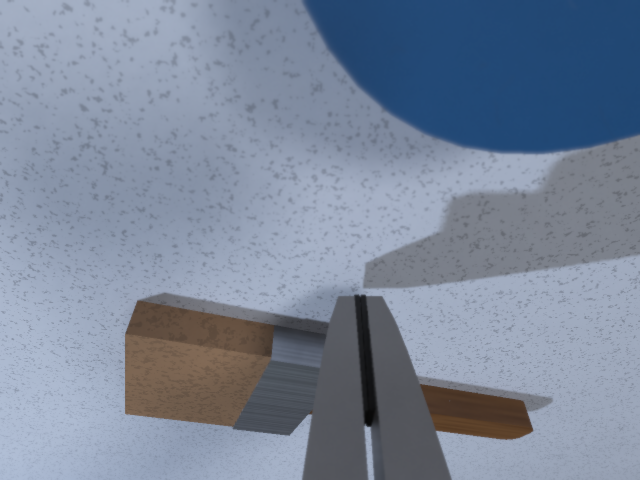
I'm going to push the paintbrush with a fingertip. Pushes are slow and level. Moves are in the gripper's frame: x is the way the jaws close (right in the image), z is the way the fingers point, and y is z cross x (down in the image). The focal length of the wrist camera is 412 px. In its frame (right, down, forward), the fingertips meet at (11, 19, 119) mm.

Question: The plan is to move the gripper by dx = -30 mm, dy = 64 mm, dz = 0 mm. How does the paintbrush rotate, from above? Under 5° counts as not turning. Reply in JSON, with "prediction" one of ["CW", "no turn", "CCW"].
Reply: {"prediction": "CCW"}
